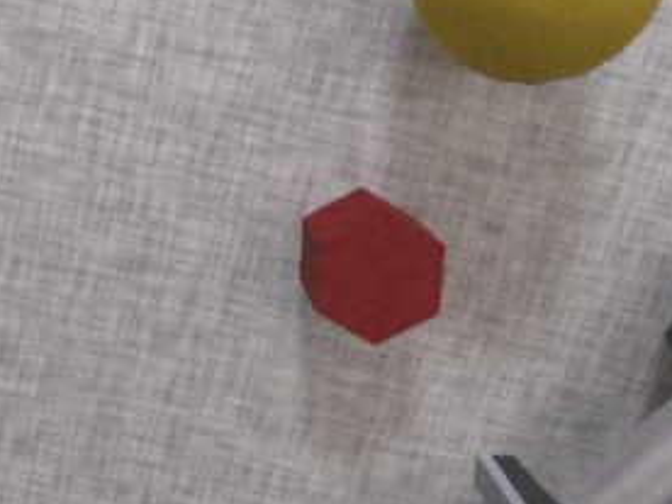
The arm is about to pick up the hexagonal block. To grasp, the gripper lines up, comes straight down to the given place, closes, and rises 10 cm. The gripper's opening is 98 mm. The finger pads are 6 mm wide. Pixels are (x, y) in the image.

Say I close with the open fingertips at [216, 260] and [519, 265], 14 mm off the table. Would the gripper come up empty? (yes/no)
no
